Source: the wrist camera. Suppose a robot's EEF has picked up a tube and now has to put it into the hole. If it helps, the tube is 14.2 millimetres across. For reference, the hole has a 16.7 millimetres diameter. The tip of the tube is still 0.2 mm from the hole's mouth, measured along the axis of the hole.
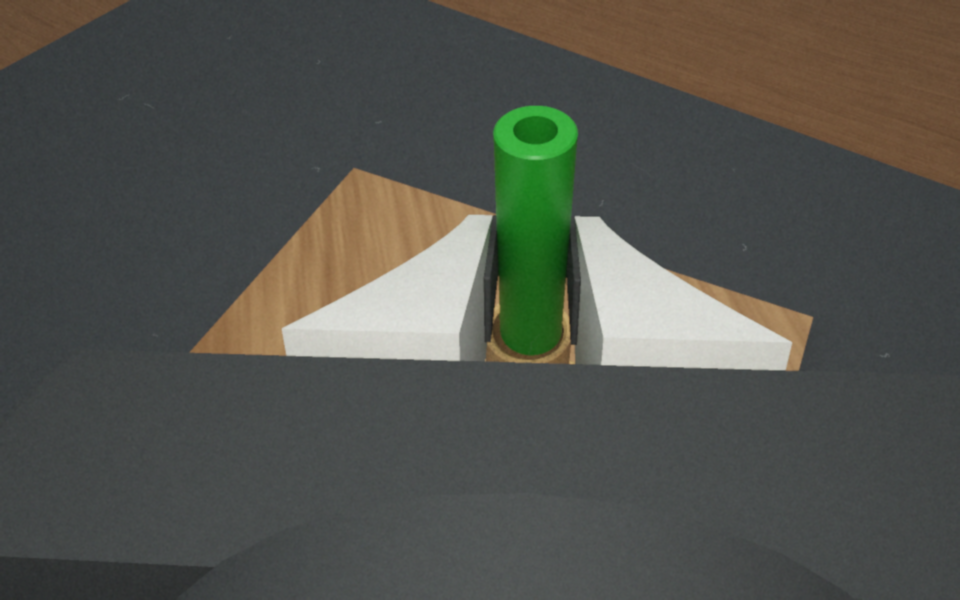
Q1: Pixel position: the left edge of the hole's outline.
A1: (492, 327)

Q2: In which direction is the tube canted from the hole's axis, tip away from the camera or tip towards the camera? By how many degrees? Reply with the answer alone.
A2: 0°

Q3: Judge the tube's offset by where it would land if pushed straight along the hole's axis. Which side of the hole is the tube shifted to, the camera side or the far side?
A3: The camera side, 1 mm.

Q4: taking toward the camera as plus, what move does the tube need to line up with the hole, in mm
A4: -1 mm

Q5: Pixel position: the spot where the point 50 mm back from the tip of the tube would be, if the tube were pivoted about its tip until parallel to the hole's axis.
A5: (533, 164)

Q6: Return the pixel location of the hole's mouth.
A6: (527, 327)

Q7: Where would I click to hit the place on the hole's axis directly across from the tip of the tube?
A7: (528, 327)

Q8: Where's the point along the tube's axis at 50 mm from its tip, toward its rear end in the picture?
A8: (534, 162)

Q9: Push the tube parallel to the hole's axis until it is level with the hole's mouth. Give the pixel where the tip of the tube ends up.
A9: (530, 330)

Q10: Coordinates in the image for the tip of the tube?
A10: (530, 329)

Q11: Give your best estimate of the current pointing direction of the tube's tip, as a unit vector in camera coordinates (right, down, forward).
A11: [0.04, 0.63, 0.78]

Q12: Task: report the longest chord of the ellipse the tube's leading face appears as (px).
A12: 62 px

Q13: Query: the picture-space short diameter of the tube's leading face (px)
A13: 49 px
